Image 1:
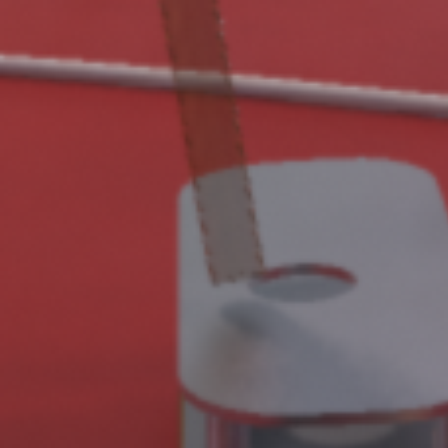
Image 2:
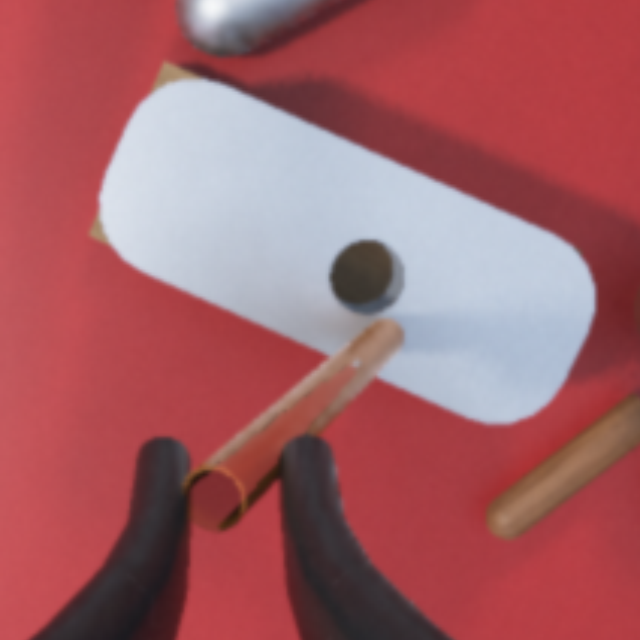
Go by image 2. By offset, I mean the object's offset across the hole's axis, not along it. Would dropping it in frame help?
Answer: No
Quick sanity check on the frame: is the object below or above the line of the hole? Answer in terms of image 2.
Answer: Below
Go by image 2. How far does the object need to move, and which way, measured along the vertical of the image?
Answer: 10 mm toward the top
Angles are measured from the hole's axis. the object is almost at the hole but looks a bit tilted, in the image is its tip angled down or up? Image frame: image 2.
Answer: its tip is angled up.
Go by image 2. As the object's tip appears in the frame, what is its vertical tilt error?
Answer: Tip tilted up
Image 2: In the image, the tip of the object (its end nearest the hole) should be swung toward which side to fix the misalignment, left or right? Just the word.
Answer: left
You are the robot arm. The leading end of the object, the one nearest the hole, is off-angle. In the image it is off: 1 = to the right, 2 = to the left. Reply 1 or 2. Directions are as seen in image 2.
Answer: 1
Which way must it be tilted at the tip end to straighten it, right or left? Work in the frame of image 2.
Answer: left
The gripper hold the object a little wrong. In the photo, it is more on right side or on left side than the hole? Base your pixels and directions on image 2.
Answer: Right side
